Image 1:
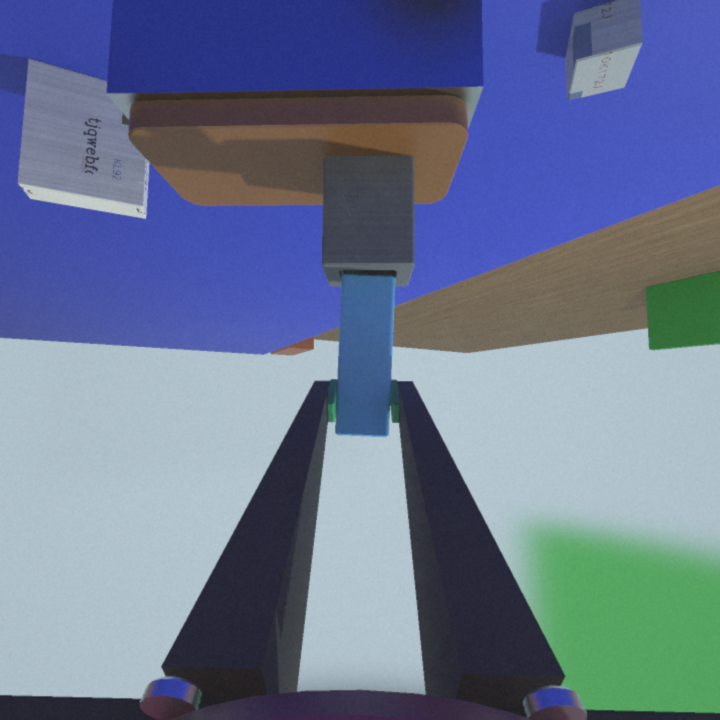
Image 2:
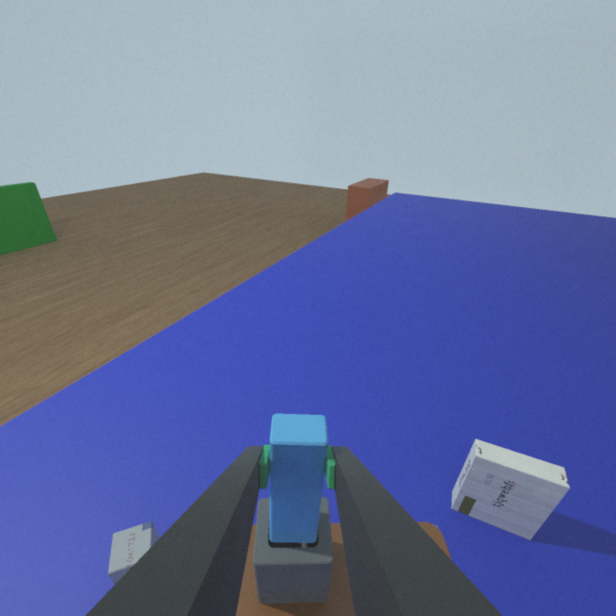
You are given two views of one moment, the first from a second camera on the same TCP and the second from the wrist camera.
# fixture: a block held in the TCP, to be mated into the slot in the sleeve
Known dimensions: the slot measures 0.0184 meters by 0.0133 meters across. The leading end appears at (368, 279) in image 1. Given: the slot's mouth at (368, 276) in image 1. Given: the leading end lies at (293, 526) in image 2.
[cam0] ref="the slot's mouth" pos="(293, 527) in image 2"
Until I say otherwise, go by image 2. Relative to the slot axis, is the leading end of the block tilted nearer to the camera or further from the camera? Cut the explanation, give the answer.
Nearer

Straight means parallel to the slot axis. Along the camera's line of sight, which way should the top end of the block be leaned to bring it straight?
Toward the camera

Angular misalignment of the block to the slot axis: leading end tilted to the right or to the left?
Left

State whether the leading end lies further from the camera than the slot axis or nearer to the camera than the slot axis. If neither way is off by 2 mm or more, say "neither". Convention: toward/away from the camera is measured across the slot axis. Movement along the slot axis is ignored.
neither

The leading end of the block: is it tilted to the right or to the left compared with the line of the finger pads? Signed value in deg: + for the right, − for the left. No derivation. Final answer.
-2
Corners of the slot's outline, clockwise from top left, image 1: (338, 269), (397, 269), (394, 282), (341, 282)
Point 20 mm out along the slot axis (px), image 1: (367, 337)
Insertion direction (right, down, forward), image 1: [0.01, -1.00, 0.08]
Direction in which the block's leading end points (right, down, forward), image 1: [0.04, -1.00, 0.02]
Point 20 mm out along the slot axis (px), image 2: (293, 497)
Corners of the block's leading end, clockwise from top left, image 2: (273, 511), (313, 512), (314, 542), (270, 541)
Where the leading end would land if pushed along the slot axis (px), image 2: (293, 527)
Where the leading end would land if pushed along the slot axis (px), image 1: (368, 276)
